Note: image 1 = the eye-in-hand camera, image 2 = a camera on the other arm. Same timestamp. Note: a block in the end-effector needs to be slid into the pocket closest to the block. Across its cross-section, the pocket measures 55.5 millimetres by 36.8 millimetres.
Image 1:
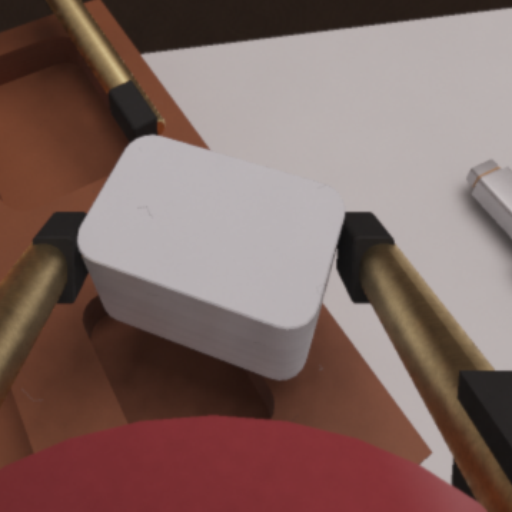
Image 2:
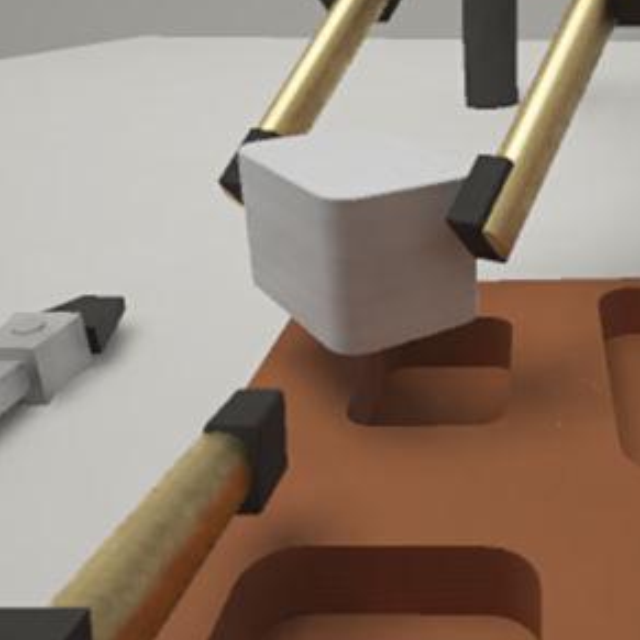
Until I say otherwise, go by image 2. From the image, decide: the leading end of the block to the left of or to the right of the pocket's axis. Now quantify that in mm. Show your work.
Bottom at (360, 296), pocket at (436, 365)
Gap along the axis ≈ 20.9 mm
Pushed straight in, it lands at (368, 374)
Its miss has a component of 68.8 px left
Scale that way ≈ 4.07 px/mm
Offset = 68.8 / 4.07 = 16.9 mm
So: left, 16.9 mm
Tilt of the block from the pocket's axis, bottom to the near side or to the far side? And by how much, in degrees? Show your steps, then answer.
If it were straight, the block would be seen about 67° from end-on
It's seen about 67° from end-on
Its upper end leans 67 - 67 = 0°
So: 0°
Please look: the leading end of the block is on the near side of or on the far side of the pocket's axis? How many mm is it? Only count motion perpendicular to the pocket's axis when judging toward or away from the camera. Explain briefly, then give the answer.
Image 2: bottom at (360, 296), pocket at (436, 365)
Image 1: bottom at (217, 284), pocket at (174, 357)
Let g be the gap along the axis, d the offset away from image 2's camera, and s the offset to the right in image 2
s ≈ -16.9 mm
In image 2 it looks 17.6 mm out along the axis: 0.88 g + 0.47 d + 0.02 s = 17.6
In image 1 it looks 15.8 mm out along the axis: 0.34 g - 0.81 d - 0.47 s = 15.8
Solving: g = 20.9 mm, d = -0.9 mm
So: near side, 0.9 mm
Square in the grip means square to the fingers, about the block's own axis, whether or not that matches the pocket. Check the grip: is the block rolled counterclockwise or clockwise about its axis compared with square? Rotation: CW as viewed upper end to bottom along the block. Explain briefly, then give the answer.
Across its bottom, its midline runs from (288, 315) to (425, 278)
Square in the fingers, that would run from (305, 324) to (408, 271)
So it's rolled about 21° clockwise
So: clockwise
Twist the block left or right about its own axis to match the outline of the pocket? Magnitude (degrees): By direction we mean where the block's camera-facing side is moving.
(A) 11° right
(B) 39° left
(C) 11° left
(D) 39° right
B
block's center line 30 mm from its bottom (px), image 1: (212, 228)
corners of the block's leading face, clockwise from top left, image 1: (152, 199), (335, 257), (297, 389), (93, 311)
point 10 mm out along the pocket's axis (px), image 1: (172, 344)
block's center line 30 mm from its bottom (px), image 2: (352, 173)
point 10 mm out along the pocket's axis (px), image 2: (434, 328)
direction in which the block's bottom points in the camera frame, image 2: [0.00, 0.93, 0.36]
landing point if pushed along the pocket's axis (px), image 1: (217, 315)
